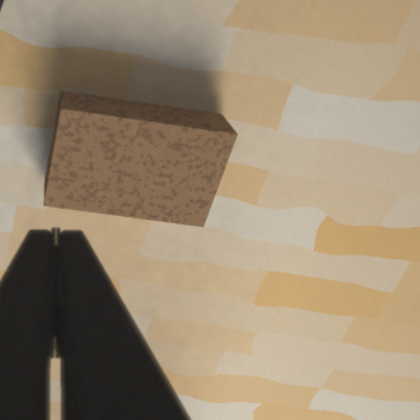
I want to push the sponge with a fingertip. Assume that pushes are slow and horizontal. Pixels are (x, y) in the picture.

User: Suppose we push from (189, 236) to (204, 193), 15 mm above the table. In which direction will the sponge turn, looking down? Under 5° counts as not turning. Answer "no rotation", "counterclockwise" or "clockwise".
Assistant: counterclockwise
